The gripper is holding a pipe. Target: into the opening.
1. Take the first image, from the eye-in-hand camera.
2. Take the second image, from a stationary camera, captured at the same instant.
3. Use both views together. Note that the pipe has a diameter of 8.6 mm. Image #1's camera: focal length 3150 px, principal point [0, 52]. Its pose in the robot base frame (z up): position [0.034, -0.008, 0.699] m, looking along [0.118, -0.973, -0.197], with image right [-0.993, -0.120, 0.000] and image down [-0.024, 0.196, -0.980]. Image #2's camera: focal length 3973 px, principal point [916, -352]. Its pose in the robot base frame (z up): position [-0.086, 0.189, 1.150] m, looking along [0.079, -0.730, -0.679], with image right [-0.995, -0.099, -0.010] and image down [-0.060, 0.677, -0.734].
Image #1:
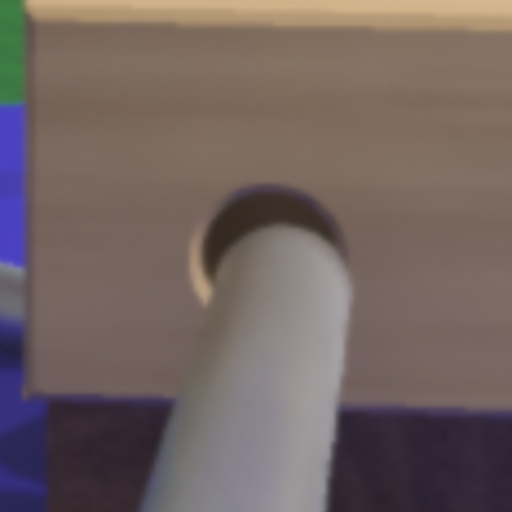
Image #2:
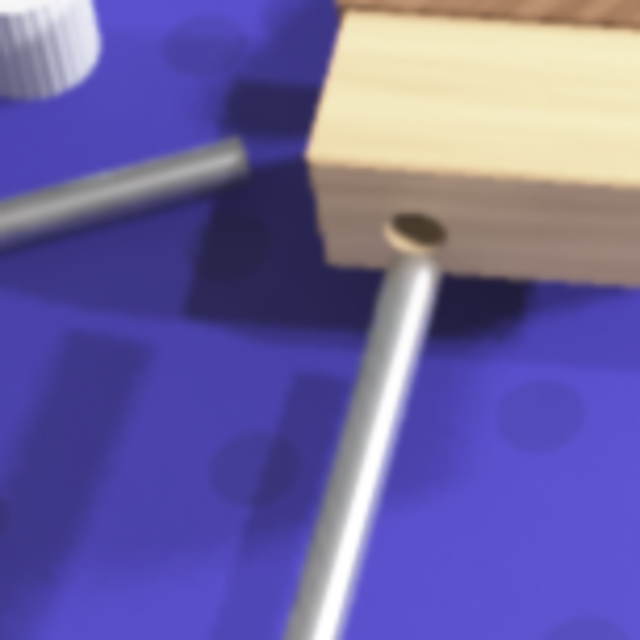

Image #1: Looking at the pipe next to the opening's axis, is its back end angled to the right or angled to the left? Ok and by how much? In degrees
1.3 degrees left

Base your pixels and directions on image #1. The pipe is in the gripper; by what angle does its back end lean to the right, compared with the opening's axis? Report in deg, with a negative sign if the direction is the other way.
-1.3

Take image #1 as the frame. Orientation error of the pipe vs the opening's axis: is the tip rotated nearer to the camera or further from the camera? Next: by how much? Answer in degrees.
2.5 degrees further

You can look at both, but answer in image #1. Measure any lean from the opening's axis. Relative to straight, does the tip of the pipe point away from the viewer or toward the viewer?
away

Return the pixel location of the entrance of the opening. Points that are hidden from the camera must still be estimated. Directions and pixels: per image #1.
[268, 260]

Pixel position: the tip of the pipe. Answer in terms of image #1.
[282, 291]

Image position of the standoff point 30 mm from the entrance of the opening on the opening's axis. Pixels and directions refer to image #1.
[248, 398]

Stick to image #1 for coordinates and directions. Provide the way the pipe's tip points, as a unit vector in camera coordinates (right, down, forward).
[0.14, -0.15, 0.98]

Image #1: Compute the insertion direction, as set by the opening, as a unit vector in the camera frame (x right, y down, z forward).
[0.12, -0.20, 0.97]

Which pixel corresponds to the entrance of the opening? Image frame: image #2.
[416, 233]

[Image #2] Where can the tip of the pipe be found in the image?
[414, 269]

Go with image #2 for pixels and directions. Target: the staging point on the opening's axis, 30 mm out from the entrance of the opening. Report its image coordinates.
[379, 383]

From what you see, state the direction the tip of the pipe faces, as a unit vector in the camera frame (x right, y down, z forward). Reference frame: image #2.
[0.12, -0.64, 0.76]

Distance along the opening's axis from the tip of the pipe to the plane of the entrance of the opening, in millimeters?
7.3 mm

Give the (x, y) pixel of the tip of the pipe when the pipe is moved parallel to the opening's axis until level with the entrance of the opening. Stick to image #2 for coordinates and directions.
[423, 234]

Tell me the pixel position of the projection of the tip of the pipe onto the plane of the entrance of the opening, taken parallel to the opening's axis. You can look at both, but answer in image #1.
[286, 261]
